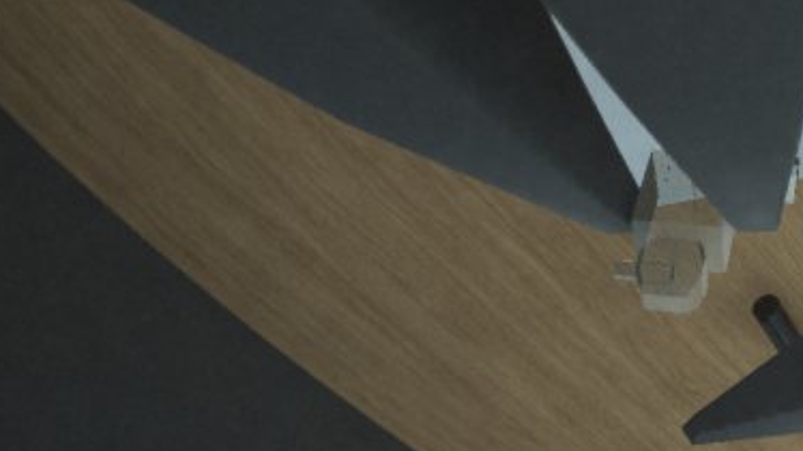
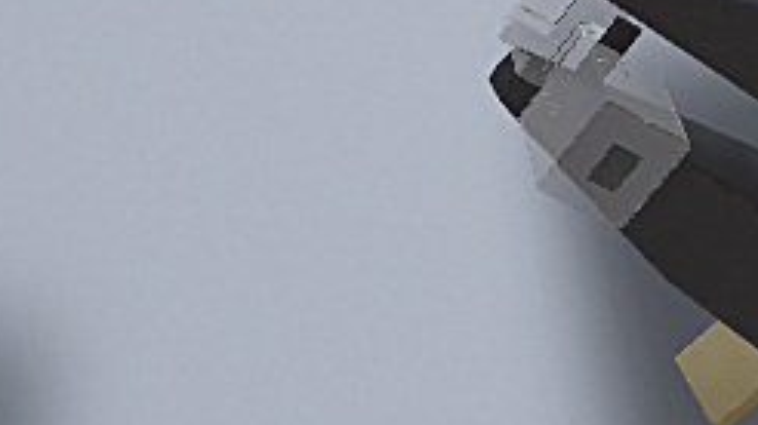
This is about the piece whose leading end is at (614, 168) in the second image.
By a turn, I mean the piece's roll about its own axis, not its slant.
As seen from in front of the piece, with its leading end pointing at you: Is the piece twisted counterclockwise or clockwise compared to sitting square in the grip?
counterclockwise
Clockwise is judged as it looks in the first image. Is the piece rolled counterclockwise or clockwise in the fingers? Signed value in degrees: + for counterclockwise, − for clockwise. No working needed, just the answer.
-8
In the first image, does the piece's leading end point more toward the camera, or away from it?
away
